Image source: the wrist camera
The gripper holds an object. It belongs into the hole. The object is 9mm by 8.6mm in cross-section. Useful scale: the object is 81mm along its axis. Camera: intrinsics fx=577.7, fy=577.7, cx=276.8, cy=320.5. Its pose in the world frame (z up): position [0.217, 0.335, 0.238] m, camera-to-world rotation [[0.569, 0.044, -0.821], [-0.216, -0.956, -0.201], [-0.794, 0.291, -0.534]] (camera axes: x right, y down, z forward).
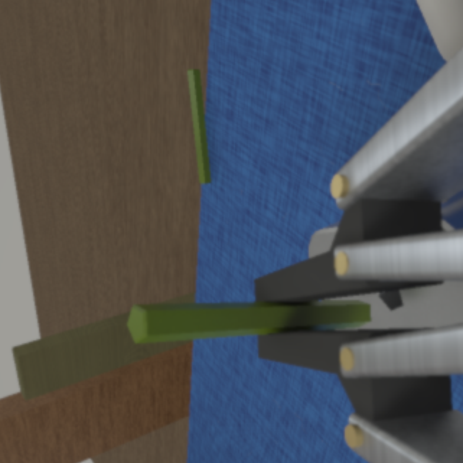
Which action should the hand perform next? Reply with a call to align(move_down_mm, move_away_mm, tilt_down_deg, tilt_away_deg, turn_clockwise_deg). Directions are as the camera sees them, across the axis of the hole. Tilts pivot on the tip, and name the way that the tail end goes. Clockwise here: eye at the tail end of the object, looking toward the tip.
align(-0.1, -4.4, 17, 17, 3)
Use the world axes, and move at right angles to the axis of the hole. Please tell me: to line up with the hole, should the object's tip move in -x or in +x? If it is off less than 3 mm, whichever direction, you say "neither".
+x
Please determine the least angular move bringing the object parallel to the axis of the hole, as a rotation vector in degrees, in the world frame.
[22, -8, -1]
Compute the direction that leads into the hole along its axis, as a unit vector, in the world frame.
[0.00, 0.12, -0.99]
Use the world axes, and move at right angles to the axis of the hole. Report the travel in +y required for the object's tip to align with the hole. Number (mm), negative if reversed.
1.8
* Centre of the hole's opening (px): (390, 296)
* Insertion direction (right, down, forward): [0.76, -0.41, 0.51]
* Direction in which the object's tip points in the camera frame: [0.73, -0.04, 0.68]
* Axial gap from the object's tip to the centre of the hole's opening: 10.1 mm
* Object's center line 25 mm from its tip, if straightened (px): (305, 346)
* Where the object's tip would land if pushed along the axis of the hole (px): (383, 301)
